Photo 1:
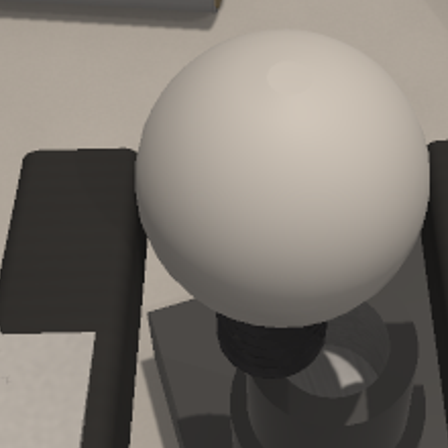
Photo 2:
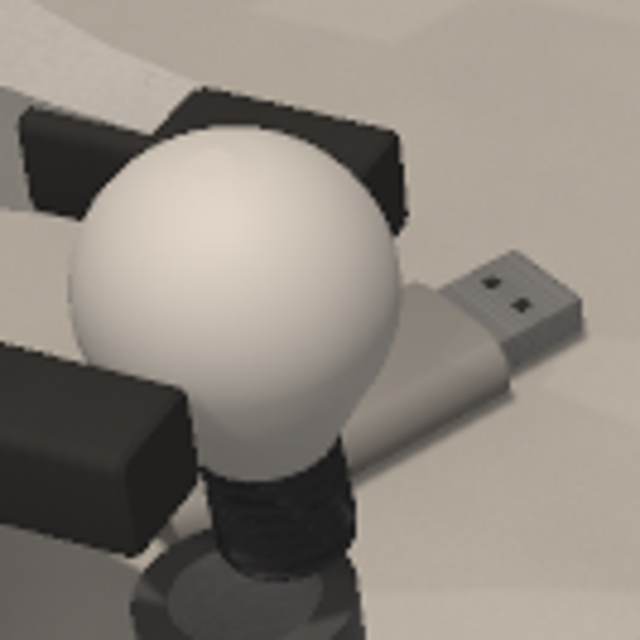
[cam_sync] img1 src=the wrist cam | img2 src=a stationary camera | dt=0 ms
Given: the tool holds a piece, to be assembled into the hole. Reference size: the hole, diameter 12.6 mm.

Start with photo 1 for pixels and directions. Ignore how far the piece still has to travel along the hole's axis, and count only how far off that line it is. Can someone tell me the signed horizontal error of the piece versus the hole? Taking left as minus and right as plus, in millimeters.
-6 mm
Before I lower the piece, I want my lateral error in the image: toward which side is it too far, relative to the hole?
The left.
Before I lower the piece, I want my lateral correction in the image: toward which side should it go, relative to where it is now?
The right.
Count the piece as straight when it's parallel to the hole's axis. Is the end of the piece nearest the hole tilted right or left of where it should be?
left
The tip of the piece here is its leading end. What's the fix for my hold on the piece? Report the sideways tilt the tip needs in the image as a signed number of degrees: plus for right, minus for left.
3°
